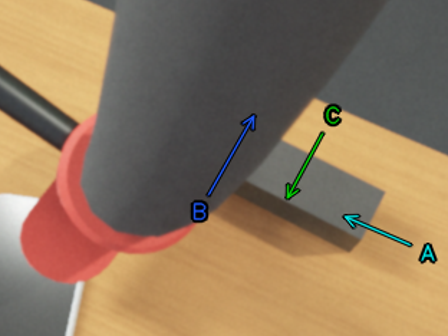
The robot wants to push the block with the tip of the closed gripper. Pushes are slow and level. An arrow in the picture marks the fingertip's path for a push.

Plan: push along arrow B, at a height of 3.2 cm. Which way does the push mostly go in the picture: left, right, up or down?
up

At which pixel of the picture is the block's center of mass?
(297, 189)

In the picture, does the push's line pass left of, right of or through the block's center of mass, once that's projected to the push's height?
Left of it

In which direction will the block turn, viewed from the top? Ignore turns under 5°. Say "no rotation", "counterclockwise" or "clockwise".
clockwise
